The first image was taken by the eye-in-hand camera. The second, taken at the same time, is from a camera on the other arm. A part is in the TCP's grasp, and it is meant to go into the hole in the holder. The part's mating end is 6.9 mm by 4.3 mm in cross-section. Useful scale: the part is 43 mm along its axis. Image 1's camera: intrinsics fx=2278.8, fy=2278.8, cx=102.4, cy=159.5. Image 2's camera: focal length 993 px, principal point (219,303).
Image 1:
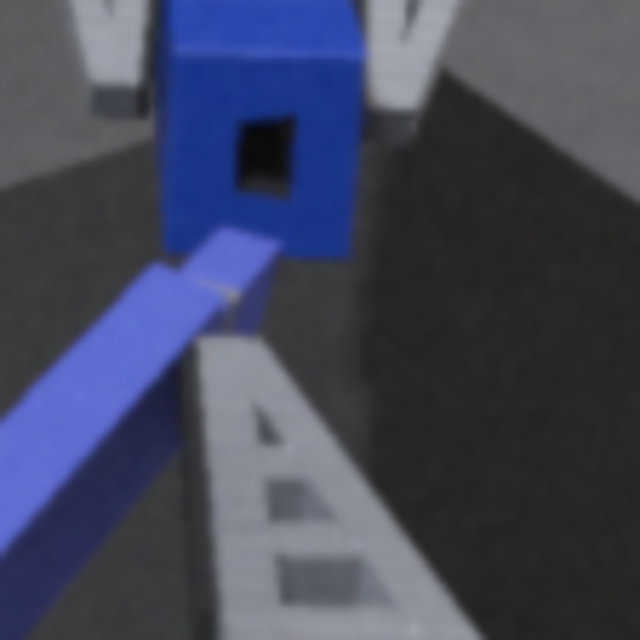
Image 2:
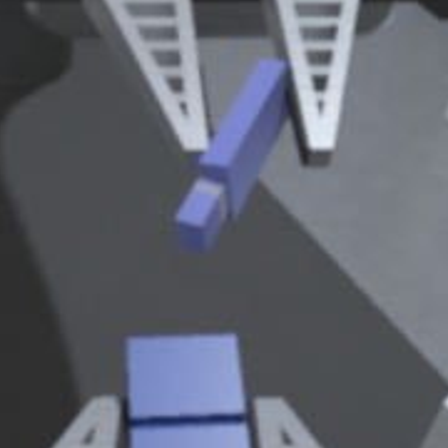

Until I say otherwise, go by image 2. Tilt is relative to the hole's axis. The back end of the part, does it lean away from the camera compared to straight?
Yes
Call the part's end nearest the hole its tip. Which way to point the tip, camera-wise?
Away from the camera.
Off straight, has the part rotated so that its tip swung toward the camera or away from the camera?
Toward the camera
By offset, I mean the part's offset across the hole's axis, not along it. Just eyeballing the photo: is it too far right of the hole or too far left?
It's too far right.
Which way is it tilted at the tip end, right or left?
left
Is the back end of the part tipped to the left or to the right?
right
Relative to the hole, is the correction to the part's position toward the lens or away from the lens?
Away from the lens
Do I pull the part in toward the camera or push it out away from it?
Push it out away from the camera, 1.1 mm.
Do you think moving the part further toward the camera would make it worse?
Yes
